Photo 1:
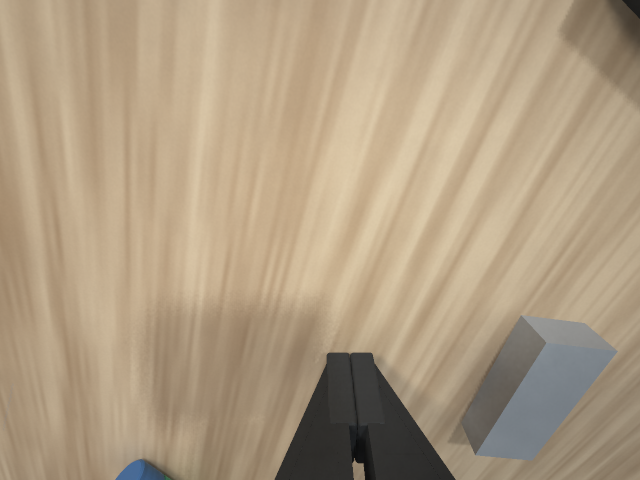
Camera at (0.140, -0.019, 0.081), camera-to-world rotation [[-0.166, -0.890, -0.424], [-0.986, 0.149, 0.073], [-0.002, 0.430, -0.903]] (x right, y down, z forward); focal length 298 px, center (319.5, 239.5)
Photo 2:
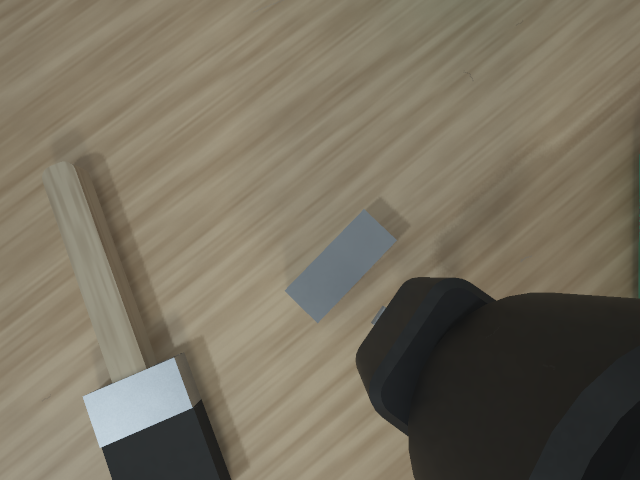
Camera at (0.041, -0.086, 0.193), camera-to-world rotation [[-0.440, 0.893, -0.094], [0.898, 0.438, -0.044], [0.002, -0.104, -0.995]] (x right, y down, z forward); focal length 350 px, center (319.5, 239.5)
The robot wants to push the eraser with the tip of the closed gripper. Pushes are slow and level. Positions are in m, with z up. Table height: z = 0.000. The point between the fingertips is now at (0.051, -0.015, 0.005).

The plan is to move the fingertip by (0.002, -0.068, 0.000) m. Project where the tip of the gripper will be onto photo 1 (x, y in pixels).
(546, 342)

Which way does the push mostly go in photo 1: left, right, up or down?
right

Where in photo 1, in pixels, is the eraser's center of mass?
(526, 392)

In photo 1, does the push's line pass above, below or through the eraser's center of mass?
Above it

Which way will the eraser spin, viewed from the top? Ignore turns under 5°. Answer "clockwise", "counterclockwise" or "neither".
clockwise

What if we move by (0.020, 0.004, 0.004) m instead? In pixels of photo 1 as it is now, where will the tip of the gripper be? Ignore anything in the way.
(328, 339)
